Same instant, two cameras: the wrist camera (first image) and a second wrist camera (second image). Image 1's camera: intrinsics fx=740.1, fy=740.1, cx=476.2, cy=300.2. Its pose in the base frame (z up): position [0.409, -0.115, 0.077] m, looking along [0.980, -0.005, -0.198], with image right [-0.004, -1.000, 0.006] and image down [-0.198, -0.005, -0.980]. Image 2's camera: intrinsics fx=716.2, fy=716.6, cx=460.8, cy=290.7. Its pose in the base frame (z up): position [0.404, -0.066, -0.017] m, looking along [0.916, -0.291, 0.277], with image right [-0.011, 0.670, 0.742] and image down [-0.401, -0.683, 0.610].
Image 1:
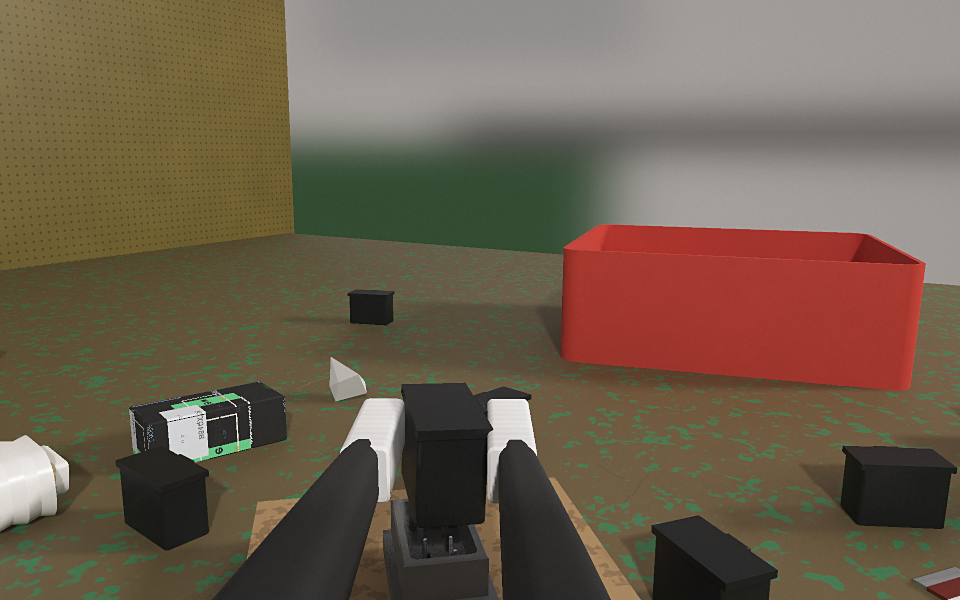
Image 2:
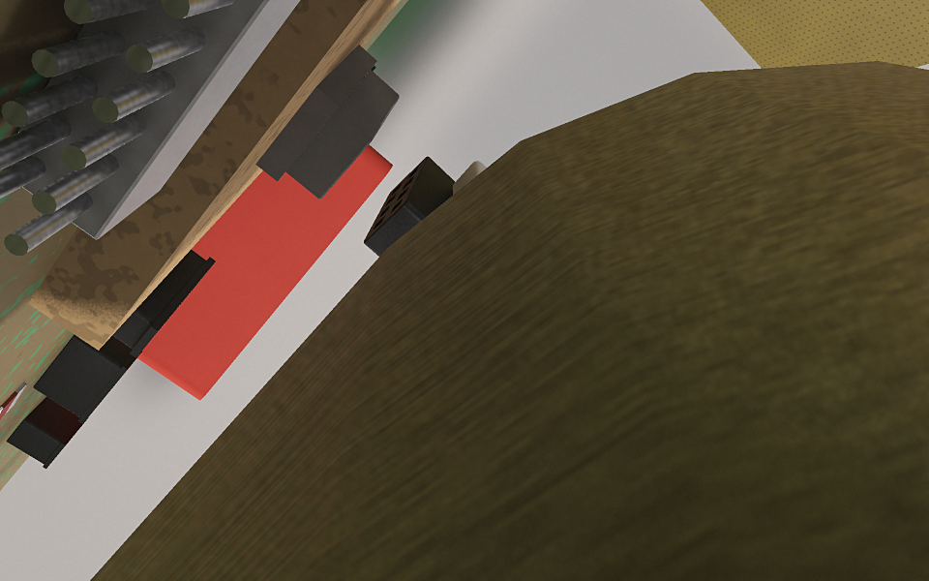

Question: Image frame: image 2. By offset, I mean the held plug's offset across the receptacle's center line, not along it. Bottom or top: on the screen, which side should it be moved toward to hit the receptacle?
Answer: top
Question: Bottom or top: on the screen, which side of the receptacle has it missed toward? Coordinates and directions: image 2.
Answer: bottom
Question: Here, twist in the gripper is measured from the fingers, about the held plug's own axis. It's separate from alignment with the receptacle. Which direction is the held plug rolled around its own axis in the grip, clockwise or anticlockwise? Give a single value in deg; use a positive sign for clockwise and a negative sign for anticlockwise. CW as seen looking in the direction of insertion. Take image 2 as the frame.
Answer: -12
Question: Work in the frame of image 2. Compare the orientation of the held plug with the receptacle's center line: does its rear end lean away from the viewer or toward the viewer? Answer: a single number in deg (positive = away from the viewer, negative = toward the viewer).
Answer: 0
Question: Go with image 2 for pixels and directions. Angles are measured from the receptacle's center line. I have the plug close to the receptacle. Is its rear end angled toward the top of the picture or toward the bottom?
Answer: Bottom
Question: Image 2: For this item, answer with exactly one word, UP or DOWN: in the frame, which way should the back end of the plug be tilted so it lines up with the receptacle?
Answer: UP
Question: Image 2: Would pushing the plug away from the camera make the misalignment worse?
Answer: No
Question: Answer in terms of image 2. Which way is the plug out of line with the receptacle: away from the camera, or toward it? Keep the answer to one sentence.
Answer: It is out of line toward the camera.
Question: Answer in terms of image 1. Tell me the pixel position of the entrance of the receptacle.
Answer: [436, 525]
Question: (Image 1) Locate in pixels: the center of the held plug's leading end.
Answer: [440, 495]
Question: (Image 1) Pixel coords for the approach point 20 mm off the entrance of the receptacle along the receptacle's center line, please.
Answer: [435, 445]
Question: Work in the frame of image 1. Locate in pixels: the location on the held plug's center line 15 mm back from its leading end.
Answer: [442, 431]
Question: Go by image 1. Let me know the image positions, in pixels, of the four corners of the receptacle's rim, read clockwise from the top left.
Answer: [398, 502], [457, 497], [478, 553], [411, 560]
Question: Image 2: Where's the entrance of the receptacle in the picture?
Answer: [362, 145]
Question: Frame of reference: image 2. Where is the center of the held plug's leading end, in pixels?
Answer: [396, 196]
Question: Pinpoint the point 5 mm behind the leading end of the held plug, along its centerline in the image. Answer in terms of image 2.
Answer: [413, 212]
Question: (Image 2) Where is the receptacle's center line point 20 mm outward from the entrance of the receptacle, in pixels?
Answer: [428, 201]
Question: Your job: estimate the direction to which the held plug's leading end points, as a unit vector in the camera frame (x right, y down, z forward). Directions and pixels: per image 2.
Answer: [-0.72, -0.64, -0.28]
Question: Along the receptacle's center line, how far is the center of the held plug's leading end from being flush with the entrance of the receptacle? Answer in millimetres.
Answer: 12.4 mm
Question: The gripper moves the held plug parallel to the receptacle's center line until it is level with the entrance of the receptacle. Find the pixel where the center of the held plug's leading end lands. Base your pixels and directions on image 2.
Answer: [353, 160]
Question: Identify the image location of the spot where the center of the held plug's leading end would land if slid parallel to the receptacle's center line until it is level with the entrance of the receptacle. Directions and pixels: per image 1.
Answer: [440, 547]
